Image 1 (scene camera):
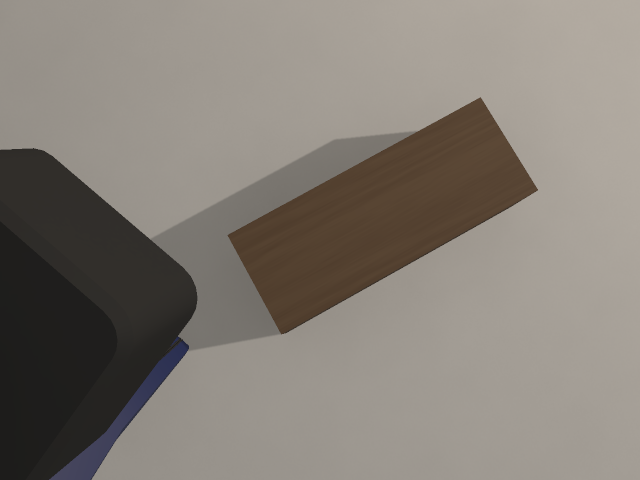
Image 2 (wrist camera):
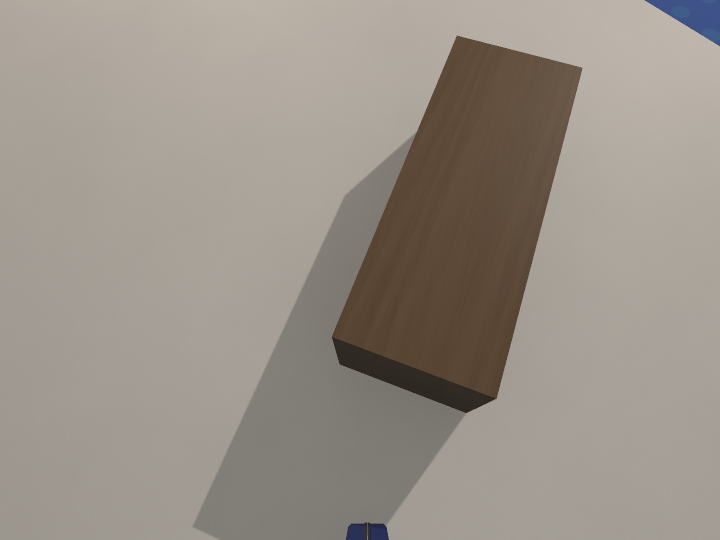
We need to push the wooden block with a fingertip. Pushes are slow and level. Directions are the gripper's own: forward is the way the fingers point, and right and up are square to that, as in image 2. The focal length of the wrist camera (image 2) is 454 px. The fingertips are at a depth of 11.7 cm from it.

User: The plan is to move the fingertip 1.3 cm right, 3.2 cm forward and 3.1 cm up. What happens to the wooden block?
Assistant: It slides along with almost no turn.

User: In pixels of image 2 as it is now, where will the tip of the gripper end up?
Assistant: (410, 358)
